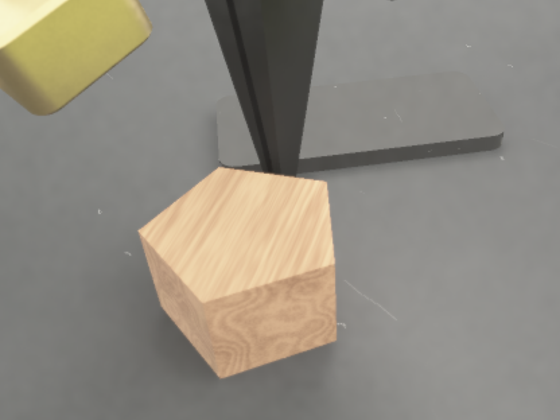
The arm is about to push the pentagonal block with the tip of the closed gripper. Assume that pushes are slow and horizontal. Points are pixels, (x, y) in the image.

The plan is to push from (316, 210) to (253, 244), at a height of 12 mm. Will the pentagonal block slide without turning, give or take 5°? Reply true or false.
false
